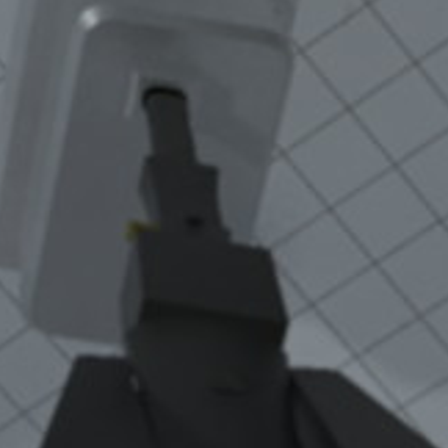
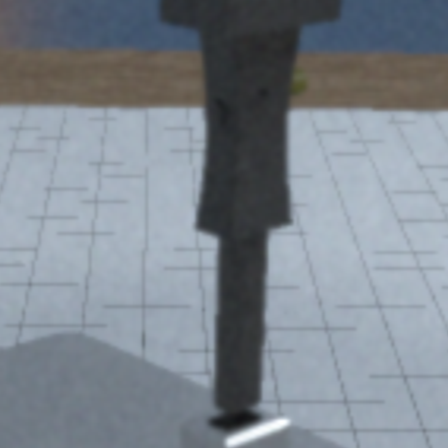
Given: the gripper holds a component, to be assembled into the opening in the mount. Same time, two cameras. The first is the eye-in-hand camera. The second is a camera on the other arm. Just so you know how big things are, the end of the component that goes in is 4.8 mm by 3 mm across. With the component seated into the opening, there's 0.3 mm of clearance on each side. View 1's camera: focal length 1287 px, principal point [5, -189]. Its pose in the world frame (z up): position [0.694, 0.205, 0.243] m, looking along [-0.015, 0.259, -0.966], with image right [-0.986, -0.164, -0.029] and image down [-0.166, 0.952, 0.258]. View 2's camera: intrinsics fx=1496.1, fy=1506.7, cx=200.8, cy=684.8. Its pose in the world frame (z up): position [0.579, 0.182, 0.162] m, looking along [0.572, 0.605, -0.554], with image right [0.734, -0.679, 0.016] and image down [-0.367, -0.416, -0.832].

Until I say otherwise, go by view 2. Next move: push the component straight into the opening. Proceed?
Yes. It's lined up and straight, so slide it straight in.
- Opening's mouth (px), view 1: [164, 101]
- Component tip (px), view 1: [166, 106]
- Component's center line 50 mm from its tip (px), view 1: [218, 417]
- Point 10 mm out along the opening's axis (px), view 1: [172, 145]
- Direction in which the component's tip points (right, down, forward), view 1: [0.04, -0.26, 0.96]
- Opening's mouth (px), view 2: [234, 419]
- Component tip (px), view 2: [237, 404]
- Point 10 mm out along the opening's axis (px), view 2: [238, 312]
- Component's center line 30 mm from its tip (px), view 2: [249, 45]
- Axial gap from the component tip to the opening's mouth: 2 mm
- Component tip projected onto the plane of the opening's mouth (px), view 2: [236, 420]
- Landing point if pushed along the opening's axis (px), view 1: [164, 99]
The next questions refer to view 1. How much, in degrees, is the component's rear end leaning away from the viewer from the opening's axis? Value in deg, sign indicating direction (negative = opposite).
0.1
